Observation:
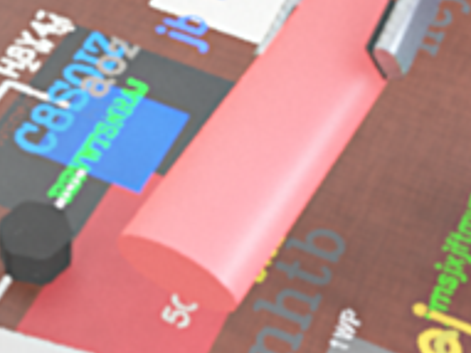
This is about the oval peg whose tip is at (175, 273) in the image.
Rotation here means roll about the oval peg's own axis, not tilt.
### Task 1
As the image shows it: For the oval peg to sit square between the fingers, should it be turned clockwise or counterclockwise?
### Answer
counterclockwise
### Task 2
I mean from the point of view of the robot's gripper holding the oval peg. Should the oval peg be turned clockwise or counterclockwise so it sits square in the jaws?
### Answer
clockwise
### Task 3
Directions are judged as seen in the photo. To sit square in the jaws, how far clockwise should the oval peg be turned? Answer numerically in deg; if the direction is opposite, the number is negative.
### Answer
-32
